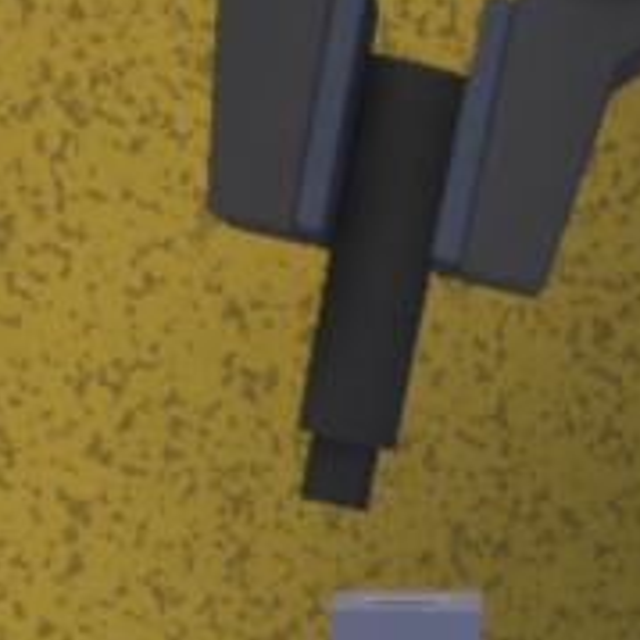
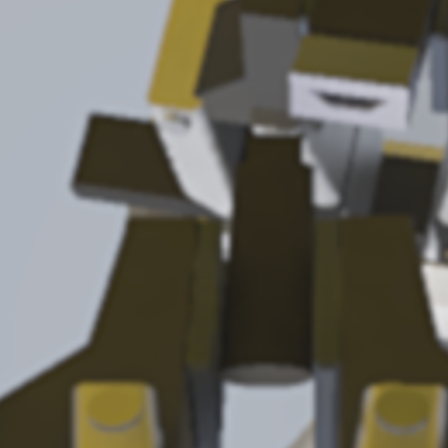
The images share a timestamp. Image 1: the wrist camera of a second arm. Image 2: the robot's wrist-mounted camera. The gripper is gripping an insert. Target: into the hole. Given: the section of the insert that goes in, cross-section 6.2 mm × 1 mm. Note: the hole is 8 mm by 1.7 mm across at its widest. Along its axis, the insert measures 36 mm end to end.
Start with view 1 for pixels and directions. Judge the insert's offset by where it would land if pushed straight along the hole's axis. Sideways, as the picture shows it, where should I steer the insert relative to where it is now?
Further right

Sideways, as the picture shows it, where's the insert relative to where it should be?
Too far left

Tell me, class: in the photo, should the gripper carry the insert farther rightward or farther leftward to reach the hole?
It should carry it farther rightward.

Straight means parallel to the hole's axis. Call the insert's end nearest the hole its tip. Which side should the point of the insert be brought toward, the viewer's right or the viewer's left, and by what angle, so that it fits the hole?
The viewer's right, 13°

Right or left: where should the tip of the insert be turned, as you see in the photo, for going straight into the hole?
right

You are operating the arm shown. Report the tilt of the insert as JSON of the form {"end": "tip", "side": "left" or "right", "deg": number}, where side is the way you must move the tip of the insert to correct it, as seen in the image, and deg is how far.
{"end": "tip", "side": "right", "deg": 13}

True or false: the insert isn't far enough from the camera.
False

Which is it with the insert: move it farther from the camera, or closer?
Move it closer to the camera, 1.9 mm.

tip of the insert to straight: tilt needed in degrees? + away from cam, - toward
+7°
